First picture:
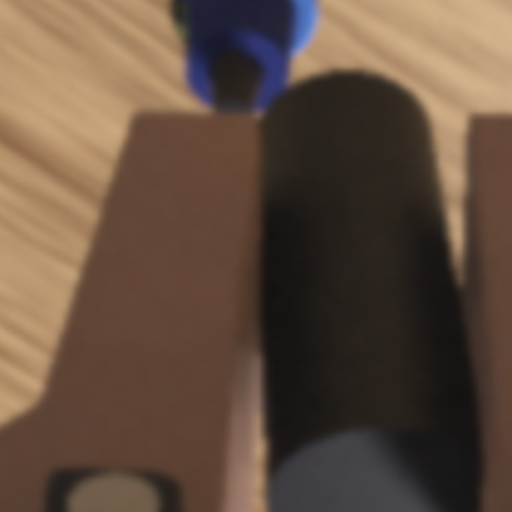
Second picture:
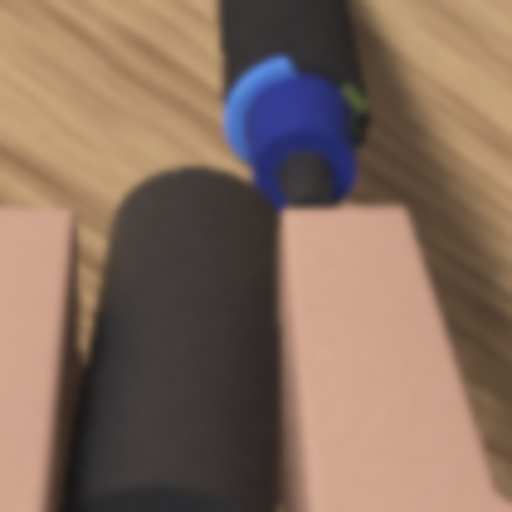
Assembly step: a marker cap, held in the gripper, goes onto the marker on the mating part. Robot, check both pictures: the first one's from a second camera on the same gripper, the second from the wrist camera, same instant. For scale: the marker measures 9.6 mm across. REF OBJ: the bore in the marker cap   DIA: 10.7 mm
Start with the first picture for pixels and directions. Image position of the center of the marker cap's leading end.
(343, 137)

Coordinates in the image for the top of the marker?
(231, 115)

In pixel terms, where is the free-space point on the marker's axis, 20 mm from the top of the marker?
(213, 286)

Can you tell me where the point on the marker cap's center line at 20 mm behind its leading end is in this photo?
(361, 315)

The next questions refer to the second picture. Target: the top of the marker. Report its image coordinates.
(309, 211)

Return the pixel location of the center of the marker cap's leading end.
(198, 238)

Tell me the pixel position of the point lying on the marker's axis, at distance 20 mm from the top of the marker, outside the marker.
(328, 363)

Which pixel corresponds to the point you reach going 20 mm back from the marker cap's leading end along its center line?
(181, 397)

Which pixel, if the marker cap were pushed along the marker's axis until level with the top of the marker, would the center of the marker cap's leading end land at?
(197, 215)

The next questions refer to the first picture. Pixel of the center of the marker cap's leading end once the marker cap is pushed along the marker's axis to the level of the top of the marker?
(344, 112)

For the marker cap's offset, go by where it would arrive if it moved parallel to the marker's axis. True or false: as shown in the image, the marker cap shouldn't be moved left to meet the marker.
False

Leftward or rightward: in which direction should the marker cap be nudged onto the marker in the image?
Leftward
